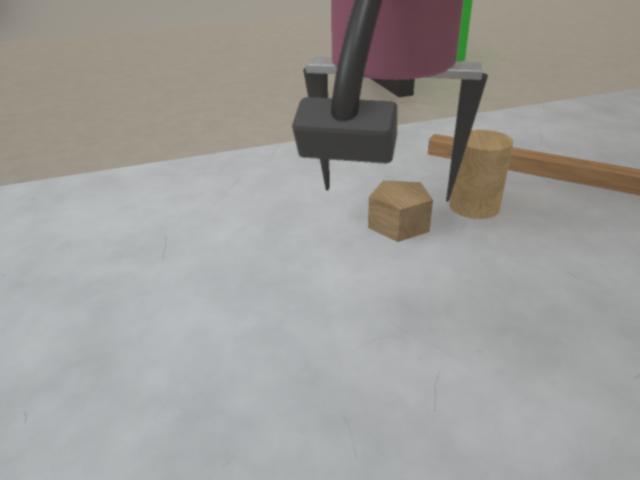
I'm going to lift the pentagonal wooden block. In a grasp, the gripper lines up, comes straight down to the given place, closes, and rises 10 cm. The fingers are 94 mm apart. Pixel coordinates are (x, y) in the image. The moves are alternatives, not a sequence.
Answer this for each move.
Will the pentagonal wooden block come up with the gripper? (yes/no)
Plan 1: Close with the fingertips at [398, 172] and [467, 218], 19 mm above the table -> no
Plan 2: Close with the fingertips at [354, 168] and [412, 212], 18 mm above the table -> no
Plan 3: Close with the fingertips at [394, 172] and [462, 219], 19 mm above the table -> no
